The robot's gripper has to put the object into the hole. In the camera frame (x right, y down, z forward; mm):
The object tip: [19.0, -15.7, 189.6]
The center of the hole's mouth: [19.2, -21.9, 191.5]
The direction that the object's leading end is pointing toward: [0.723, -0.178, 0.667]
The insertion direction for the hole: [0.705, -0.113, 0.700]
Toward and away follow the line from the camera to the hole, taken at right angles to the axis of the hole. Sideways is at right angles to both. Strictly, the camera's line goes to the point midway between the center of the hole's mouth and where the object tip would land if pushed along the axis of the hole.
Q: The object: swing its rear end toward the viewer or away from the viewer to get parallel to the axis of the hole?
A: toward
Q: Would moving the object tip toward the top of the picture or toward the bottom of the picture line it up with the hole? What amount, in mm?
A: up, 6 mm
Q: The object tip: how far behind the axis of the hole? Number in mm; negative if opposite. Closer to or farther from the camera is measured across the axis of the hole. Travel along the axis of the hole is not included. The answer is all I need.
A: -1
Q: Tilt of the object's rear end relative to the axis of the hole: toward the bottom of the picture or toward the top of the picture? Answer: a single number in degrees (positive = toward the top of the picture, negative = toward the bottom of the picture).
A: -3.8
